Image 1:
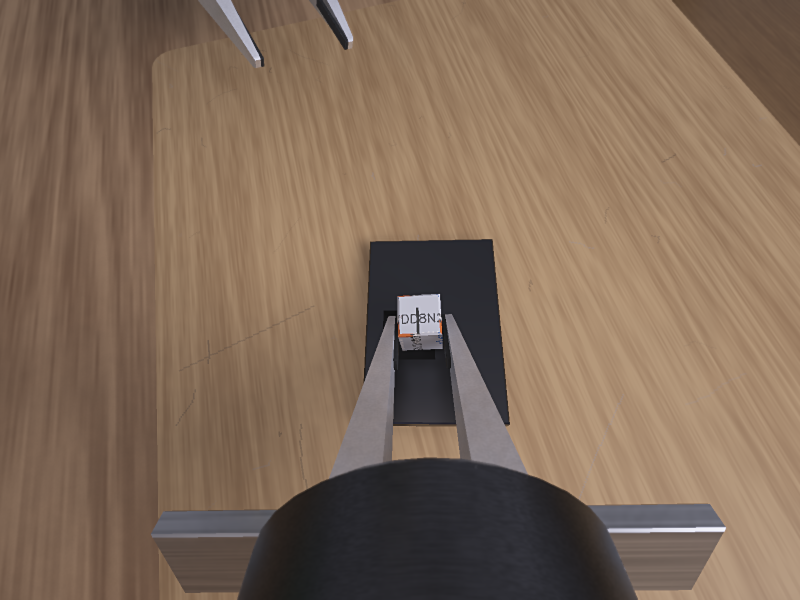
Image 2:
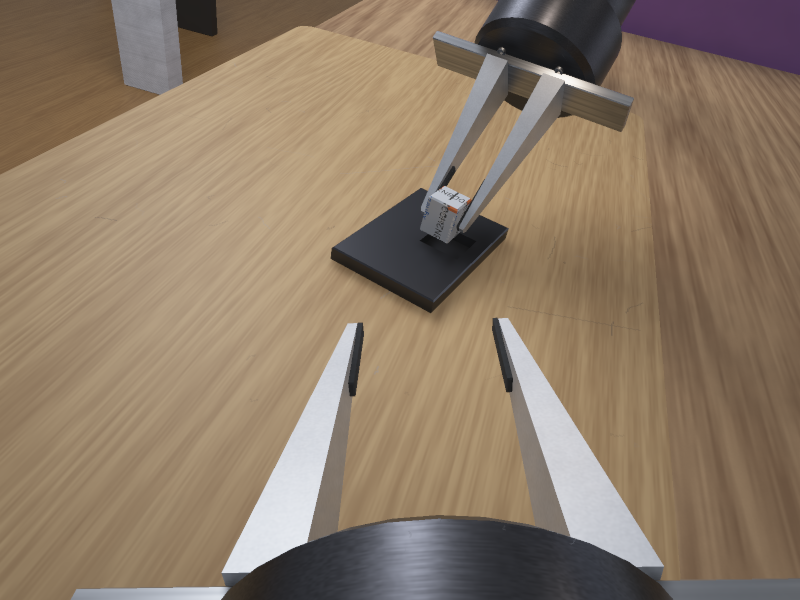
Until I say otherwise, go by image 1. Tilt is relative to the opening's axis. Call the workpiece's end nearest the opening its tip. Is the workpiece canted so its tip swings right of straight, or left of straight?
Right

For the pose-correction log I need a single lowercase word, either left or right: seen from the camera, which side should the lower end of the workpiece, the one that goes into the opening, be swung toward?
left

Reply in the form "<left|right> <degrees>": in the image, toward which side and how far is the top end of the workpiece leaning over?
left 3

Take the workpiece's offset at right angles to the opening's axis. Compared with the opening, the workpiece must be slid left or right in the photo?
Left

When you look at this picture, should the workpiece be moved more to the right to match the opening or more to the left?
left
